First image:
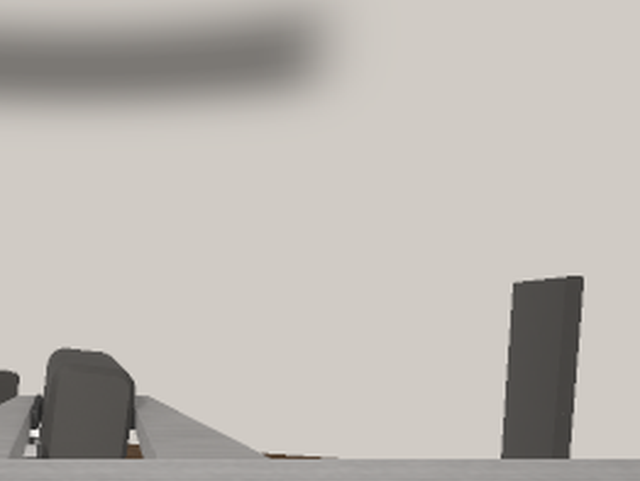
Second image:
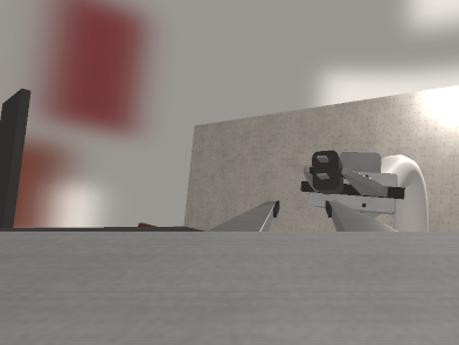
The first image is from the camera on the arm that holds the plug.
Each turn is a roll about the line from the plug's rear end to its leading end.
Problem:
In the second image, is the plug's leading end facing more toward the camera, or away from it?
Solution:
Toward
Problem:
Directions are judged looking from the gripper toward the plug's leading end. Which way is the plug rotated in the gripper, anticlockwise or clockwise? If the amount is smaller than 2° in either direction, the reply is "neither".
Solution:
Clockwise
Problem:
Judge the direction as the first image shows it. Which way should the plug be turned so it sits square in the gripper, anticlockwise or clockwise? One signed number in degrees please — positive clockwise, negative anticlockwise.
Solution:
-7
